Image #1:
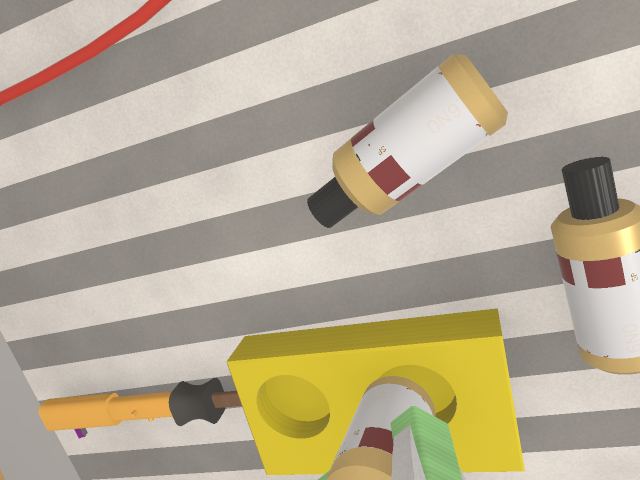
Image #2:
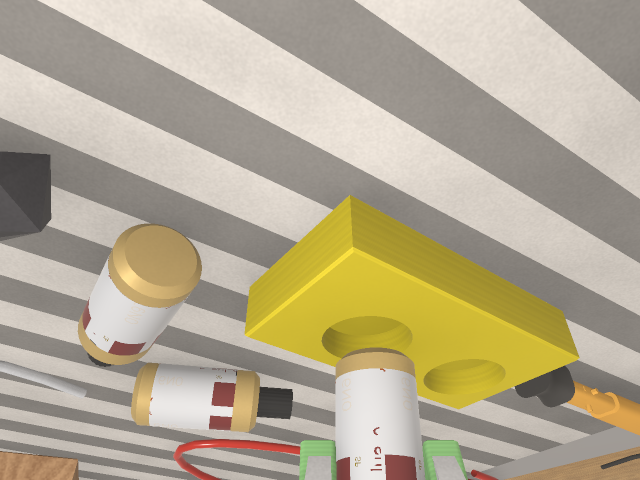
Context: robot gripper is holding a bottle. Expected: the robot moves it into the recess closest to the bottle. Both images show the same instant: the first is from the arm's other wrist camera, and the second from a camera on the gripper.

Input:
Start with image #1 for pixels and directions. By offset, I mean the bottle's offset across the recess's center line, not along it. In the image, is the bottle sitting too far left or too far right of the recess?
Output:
Left

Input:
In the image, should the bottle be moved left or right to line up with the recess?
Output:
Right

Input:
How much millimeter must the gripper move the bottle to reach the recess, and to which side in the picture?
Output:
3.9 mm to the right

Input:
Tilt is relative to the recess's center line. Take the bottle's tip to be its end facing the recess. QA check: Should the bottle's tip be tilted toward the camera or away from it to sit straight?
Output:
The tip should be tilted 5° toward the camera.

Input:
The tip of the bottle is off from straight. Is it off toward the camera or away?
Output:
away

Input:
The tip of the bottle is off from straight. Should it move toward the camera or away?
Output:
toward

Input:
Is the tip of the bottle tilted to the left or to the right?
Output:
The tip is tilted to the right.

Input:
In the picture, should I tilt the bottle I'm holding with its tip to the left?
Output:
Yes
